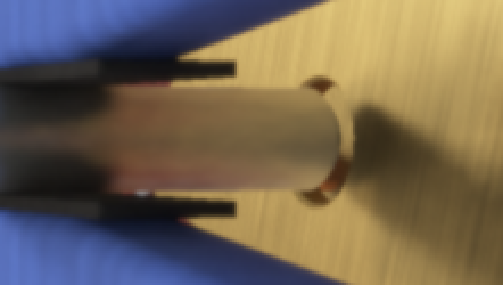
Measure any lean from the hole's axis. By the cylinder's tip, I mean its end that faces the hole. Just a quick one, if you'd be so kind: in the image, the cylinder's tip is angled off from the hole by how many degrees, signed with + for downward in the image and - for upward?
-2°

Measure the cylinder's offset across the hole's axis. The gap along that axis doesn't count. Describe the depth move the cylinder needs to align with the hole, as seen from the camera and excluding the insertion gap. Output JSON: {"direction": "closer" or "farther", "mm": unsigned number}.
{"direction": "farther", "mm": 5}

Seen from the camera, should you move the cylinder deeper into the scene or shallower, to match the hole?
Deeper

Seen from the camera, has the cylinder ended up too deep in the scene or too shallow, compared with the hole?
Too shallow

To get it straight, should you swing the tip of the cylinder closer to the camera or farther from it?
closer
